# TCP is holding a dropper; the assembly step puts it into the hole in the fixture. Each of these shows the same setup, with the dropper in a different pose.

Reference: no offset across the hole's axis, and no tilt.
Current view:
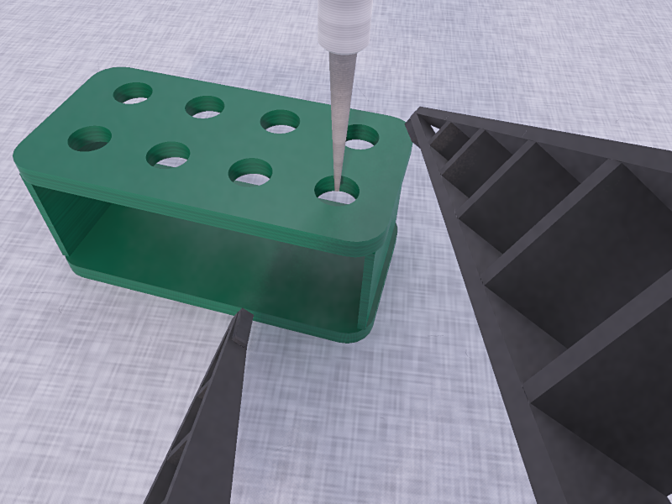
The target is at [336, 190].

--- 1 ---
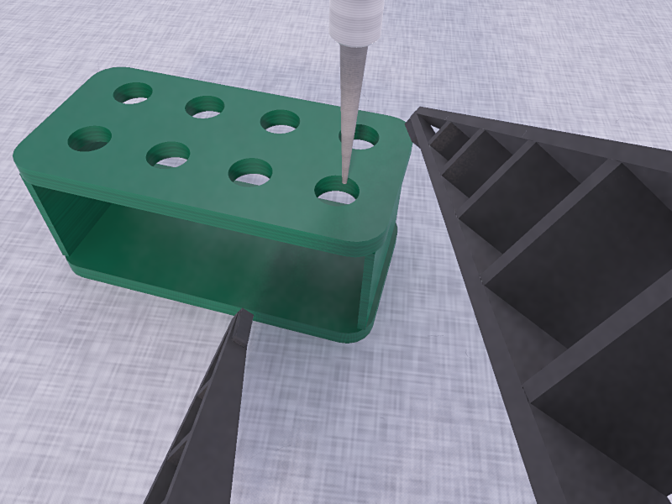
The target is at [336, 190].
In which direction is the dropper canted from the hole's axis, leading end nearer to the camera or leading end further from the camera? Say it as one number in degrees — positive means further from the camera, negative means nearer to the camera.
1
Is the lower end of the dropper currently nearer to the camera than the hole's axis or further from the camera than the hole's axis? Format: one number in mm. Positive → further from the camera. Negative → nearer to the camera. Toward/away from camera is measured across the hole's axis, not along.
2.0
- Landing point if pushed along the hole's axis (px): [344, 186]
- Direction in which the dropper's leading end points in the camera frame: [-0.04, 0.64, 0.77]
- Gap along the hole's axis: 1.8 mm

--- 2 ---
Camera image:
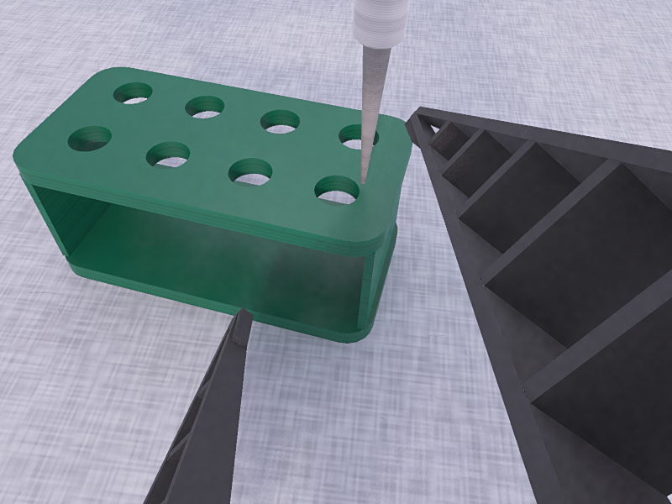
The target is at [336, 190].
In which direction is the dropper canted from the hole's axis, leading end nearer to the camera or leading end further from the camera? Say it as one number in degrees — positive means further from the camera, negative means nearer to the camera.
2
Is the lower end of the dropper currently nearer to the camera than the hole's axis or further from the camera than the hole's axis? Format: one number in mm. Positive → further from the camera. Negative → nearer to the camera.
2.1
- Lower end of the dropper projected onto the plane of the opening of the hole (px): [362, 187]
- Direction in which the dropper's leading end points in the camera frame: [-0.04, 0.63, 0.78]
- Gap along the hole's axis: 2.4 mm

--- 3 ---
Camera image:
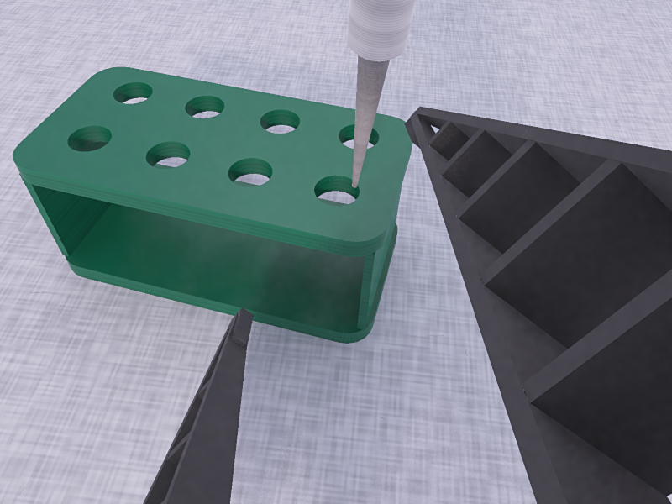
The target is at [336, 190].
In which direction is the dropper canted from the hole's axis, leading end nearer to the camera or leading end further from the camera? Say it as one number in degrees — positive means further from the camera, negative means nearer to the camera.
10
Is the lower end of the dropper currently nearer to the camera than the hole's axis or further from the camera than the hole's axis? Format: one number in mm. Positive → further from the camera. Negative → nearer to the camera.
-9.1
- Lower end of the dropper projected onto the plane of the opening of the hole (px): [352, 211]
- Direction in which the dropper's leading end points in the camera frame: [-0.06, 0.51, 0.86]
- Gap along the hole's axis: 10.6 mm
